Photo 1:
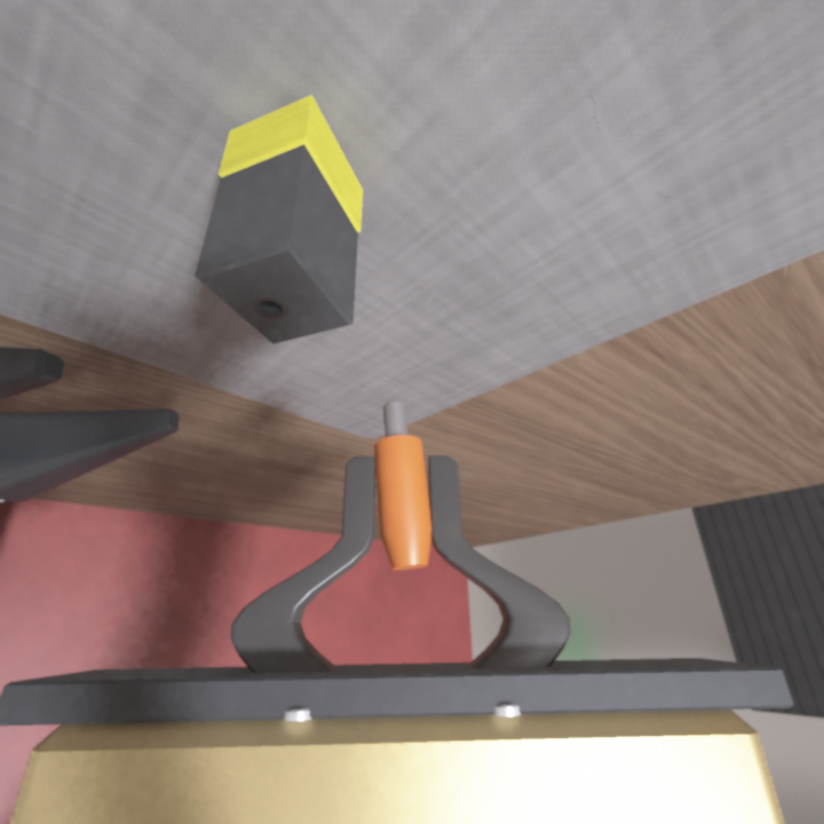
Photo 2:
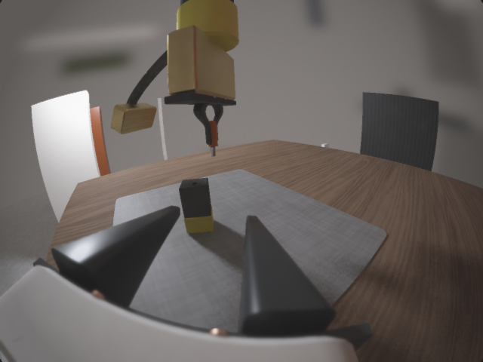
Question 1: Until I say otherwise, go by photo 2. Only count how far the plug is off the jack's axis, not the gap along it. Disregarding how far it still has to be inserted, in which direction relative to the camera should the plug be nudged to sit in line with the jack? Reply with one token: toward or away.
toward
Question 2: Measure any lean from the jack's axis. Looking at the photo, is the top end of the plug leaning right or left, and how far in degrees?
Right, 2°
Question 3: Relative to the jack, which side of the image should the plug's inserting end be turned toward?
Right
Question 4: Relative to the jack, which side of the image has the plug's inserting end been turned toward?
Left
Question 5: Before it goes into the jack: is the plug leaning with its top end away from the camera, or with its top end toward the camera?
away
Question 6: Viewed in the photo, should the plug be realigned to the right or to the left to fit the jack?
Left
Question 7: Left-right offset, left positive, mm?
-22.7 mm
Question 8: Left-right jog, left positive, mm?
22.7 mm
